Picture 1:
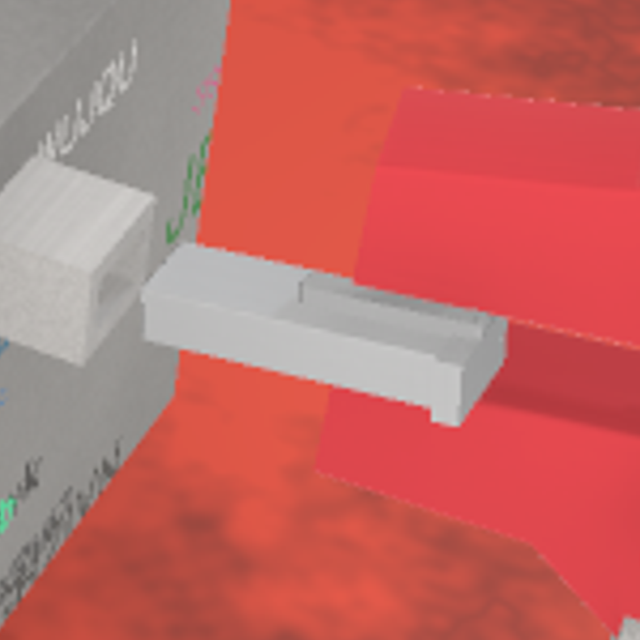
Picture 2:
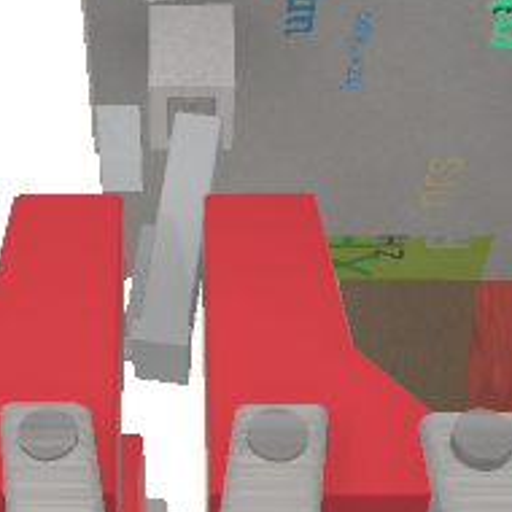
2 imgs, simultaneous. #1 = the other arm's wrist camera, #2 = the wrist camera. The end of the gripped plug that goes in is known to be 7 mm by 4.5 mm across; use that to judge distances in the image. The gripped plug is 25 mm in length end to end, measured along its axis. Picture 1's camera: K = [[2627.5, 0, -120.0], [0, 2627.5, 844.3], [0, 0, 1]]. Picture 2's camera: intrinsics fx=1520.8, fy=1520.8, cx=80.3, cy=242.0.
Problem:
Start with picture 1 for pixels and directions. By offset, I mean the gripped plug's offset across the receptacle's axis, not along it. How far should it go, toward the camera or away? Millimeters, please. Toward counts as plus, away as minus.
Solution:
+1.7 mm
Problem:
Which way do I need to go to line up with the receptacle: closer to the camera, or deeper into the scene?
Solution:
Closer to the camera.
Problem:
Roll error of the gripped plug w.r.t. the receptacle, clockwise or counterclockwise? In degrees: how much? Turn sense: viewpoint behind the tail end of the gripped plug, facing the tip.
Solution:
0°
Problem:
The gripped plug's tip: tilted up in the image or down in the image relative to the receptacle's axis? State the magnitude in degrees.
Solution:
Down, 6°
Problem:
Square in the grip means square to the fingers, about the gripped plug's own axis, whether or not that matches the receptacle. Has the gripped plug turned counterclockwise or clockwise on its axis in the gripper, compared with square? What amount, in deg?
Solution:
0°
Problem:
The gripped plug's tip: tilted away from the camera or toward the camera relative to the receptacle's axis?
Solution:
Away
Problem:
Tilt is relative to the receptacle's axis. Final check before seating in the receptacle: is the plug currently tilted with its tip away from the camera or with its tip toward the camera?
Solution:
It is tilted with its tip 7° away from the camera.
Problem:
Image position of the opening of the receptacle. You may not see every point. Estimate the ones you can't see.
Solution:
(118, 280)
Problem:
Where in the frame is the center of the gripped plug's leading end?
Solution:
(160, 289)
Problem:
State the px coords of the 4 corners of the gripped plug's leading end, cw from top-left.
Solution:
(180, 238), (182, 291), (139, 341), (137, 288)
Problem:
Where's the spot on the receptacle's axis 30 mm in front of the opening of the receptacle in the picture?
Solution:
(512, 416)
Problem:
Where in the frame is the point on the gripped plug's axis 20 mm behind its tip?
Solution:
(419, 349)
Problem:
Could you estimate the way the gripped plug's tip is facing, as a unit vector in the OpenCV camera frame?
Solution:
[-0.86, -0.30, 0.42]
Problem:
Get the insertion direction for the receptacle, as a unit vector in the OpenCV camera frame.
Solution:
[-0.88, -0.38, 0.30]
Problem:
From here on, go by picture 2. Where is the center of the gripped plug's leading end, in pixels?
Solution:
(199, 132)
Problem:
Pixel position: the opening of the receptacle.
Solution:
(191, 118)
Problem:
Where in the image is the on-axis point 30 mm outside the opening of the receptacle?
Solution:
(193, 396)
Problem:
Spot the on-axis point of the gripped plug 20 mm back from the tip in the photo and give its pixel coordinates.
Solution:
(167, 316)
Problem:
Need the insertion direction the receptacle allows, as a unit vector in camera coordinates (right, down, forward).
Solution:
[0.03, -0.86, 0.51]
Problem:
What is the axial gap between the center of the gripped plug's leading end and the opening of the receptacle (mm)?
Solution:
2.7 mm
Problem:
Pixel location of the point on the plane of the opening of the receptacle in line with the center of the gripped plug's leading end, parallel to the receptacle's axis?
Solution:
(199, 109)
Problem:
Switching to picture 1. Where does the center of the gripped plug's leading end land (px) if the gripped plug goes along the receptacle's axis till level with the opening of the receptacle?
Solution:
(126, 278)
